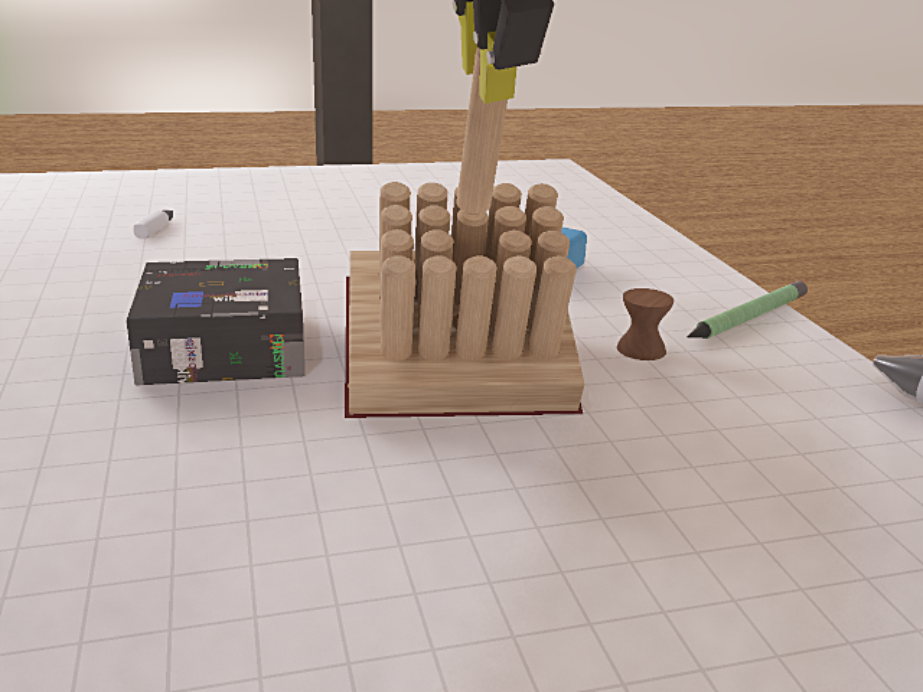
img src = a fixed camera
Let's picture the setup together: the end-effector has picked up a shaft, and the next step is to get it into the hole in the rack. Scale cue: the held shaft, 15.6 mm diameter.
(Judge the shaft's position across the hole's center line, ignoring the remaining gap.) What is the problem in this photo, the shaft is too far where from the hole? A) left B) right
A
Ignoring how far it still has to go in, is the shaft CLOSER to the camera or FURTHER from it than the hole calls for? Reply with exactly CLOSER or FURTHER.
CLOSER
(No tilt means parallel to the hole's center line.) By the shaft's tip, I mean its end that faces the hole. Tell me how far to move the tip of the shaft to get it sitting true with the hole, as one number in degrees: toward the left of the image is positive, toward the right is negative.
-2.1°
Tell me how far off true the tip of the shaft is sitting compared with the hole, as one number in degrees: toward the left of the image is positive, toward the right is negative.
2.1°
